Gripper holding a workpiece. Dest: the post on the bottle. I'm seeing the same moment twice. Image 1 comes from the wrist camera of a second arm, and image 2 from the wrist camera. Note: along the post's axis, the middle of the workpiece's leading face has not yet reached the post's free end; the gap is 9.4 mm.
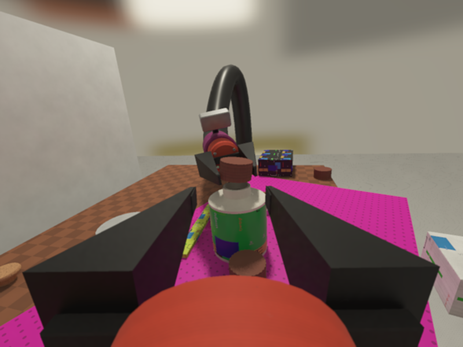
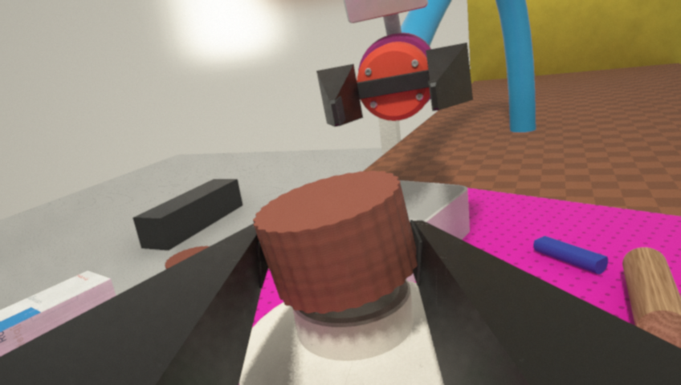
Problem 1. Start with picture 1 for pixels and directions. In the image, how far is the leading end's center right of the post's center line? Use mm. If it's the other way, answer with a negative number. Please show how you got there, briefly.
Leading end at (235, 177), post at (236, 185)
Gap along the axis ≈ 9.4 mm
Pushed straight on, it lands at (235, 184)
Its miss has a component of 0.6 px left
Scale that way ≈ 0.74 px/mm
Offset = 0.6 / 0.74 = 0.8 mm
=> -0.8
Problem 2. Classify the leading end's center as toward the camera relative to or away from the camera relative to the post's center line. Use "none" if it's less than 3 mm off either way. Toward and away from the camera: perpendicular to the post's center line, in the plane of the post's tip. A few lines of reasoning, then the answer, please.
Picture 1: leading end at (235, 177), post at (236, 185)
Picture 2: leading end at (347, 270), post at (350, 290)
Let g be the gap along the axis, d the offset away from picture 1's camera, and s the offset to the right in picture 1
s ≈ -0.9 mm
In picture 1 it looks 10.4 mm out along the axis: 0.93 g + 0.37 d = 10.4
In picture 2 it looks 5.9 mm out along the axis: 0.87 g - 0.48 d + 0.11 s = 5.9
Solving: g = 9.4 mm, d = 4.5 mm
=> Away
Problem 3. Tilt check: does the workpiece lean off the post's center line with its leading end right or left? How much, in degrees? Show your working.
Leading end at (235, 177)
20 mm back along its center line: (236, 163)
If it were straight, that would be at (234, 163)
The difference has a component of 2.0 px right
At about 0.76 px/mm, that's 2.0 / 0.76 = 2.6 mm
Its tail end leans asin(2.6 / 20) = 7° that way, so its leading end points left
=> 7 degrees left
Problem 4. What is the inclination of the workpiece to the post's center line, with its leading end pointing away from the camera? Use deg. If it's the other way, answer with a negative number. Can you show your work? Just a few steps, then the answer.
If it were straight, the workpiece would be seen about 71° from end-on
It's seen about 73° from end-on
Its tail end leans 73 - 71 = 2° away from the camera, so its leading end points toward the camera
=> -2
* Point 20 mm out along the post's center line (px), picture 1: (235, 171)
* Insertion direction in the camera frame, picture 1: [0.07, 0.95, 0.31]
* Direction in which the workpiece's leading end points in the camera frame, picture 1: [-0.06, 0.96, 0.28]
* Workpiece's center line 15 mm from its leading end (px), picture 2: (334, 226)
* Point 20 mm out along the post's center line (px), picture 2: (342, 232)
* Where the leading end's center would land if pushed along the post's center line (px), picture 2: (351, 297)
